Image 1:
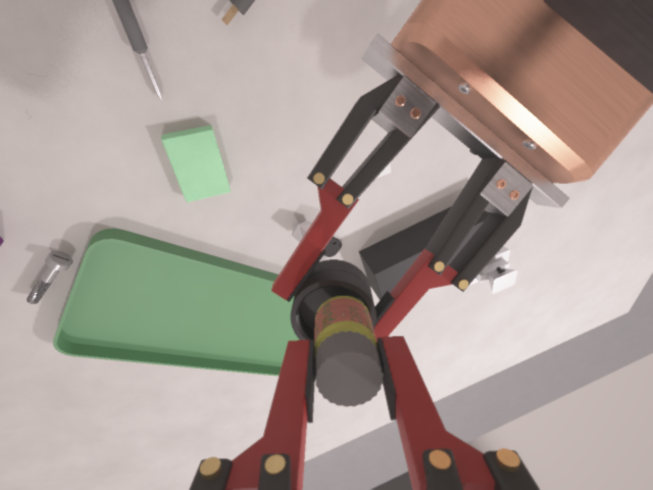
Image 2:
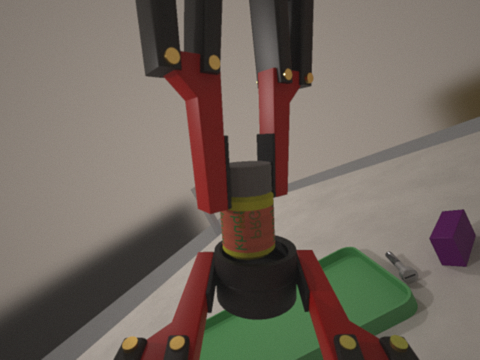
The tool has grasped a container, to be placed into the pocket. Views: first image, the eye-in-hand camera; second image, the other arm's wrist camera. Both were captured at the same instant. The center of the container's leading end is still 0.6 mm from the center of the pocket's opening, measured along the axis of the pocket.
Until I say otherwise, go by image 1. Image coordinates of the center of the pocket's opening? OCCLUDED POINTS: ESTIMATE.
[333, 318]
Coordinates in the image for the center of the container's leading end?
[342, 317]
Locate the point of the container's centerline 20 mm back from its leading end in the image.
[345, 344]
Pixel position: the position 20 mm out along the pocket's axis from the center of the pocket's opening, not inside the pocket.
[332, 346]
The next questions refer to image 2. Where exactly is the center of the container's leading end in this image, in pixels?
[249, 249]
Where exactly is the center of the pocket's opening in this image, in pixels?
[254, 247]
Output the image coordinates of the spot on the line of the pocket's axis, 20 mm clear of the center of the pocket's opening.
[253, 206]
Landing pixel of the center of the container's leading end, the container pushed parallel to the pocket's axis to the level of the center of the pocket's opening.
[249, 250]
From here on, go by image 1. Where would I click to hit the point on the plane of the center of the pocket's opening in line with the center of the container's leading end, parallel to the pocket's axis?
[342, 317]
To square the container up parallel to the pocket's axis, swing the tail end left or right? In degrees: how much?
2° left
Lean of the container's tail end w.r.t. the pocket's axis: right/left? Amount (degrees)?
2° right
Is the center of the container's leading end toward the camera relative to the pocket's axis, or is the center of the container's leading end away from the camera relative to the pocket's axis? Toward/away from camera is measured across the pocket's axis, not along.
Toward
